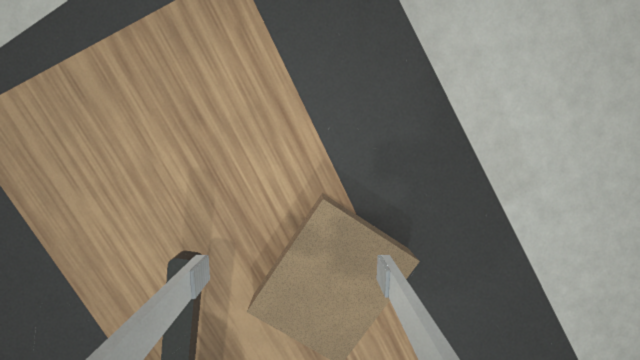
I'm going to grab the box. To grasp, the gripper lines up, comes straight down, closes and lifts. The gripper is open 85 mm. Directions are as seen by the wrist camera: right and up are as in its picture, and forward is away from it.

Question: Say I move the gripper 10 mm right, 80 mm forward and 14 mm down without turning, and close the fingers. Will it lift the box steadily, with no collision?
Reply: No.
